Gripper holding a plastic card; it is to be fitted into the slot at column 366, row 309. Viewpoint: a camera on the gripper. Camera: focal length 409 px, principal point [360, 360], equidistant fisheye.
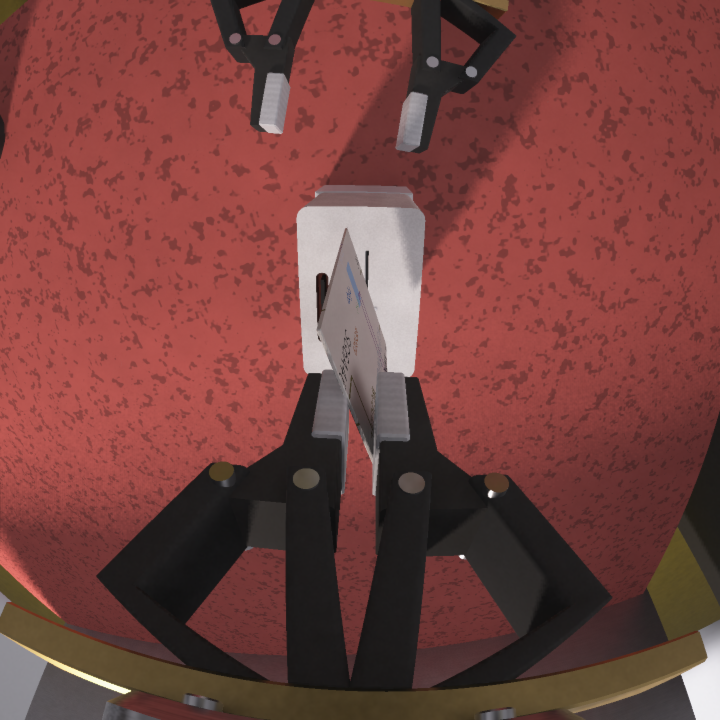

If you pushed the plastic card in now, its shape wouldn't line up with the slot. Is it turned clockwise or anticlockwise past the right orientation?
It's turned anticlockwise past it.
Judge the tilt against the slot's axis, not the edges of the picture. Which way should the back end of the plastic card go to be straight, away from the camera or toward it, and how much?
Toward the camera, 2.7 degrees.
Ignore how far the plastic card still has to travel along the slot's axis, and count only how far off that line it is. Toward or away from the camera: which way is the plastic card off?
Toward the camera
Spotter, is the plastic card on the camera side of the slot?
Yes
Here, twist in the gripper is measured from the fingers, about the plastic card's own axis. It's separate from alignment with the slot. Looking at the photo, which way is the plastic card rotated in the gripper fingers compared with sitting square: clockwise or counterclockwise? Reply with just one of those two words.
counterclockwise
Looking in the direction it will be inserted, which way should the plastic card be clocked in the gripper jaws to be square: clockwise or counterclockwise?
Clockwise
